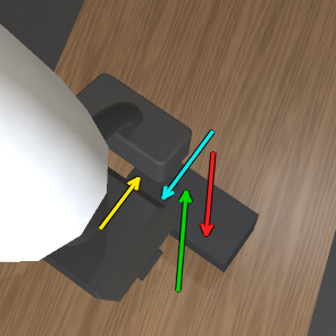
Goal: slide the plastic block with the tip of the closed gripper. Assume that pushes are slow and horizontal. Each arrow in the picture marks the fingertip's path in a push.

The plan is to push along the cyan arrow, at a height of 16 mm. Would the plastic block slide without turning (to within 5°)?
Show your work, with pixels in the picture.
The push goes from [212, 132] to [163, 197].
In the picture, it goes mostly down.
The center of mass is at [190, 211]. Projected to the push's height, it's at [191, 215].
The push's line passes left of the center of mass.
Pushing down, left of the center of mass, turns it counterclockwise.
Answer: No
